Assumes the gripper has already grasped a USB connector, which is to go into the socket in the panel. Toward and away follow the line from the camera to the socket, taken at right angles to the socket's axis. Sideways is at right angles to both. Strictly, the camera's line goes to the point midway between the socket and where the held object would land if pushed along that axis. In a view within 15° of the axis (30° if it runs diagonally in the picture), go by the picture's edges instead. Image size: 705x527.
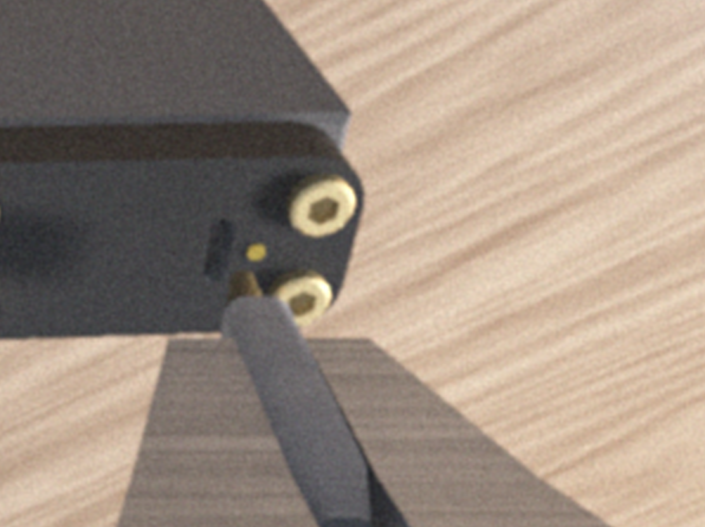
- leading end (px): (237, 302)
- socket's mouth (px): (219, 251)
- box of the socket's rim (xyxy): [203, 219, 235, 282]
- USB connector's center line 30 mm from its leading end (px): (312, 482)
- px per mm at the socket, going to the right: 9.1
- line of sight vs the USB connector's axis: 32.8°
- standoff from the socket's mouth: 8 mm
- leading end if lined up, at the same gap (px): (238, 293)
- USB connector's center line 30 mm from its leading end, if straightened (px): (331, 509)
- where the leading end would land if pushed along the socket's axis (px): (218, 260)

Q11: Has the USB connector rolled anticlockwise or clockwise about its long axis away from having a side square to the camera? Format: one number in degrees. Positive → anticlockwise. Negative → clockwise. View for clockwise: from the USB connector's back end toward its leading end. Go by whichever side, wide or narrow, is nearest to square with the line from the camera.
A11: -25.5

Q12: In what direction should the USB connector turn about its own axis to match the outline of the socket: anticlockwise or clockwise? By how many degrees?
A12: clockwise, 0.8°

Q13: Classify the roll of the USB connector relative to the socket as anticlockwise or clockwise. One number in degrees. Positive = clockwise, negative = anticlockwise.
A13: -0.8

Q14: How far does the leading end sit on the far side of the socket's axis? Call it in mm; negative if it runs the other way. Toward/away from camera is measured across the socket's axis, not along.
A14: 1

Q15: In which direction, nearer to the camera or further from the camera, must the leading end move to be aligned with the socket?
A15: nearer

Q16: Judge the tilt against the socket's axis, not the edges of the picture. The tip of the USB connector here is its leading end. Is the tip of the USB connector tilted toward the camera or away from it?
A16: away

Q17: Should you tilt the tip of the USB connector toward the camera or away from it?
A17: toward

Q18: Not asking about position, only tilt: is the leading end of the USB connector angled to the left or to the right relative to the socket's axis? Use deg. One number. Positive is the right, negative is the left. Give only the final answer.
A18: 1.1

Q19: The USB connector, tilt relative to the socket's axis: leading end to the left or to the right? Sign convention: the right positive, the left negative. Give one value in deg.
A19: 1.1
